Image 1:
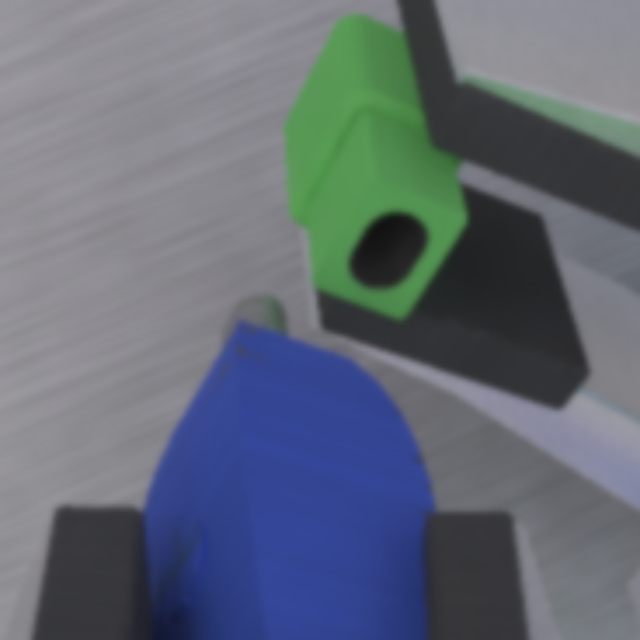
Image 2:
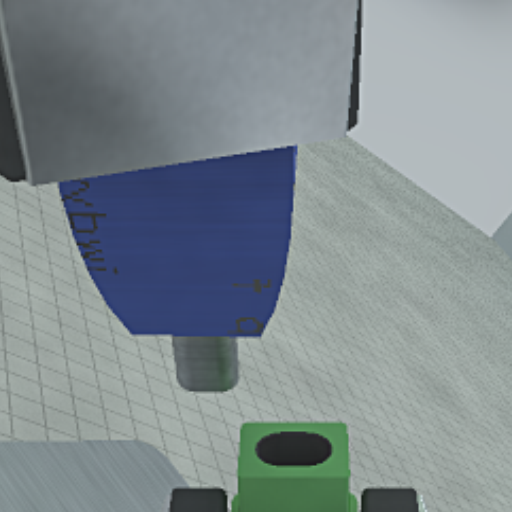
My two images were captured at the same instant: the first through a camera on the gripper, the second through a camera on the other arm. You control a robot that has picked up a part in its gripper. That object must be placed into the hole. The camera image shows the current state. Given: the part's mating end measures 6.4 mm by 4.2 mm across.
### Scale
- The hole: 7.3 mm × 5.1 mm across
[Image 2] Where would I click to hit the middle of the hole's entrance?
(293, 448)
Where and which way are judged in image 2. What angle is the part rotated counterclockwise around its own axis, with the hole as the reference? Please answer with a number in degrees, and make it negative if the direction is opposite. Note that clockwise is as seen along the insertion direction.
-2
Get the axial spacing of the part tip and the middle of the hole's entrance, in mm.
2.8 mm
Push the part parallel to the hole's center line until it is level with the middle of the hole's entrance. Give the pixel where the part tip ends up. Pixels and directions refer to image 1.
(252, 302)
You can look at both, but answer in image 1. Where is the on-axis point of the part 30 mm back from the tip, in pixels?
(283, 612)
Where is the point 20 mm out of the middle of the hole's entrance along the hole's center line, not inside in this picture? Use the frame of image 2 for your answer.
(292, 261)
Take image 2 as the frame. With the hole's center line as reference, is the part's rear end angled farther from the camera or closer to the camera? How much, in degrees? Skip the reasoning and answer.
closer, 3°
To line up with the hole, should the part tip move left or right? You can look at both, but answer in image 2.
right
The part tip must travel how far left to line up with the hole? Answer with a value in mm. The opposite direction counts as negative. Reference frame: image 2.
-8.2
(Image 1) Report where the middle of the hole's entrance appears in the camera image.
(388, 251)
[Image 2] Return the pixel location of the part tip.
(208, 380)
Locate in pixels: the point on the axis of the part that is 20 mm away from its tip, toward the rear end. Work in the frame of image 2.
(190, 194)
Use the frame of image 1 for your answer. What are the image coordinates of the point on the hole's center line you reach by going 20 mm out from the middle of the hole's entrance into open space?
(411, 420)
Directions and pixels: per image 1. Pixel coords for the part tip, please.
(252, 323)
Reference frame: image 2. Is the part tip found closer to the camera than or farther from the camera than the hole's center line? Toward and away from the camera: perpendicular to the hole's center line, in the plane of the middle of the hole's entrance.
farther
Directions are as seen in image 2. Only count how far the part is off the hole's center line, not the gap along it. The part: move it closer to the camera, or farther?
Closer
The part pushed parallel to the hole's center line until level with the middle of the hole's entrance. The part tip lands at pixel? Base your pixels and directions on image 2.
(210, 402)
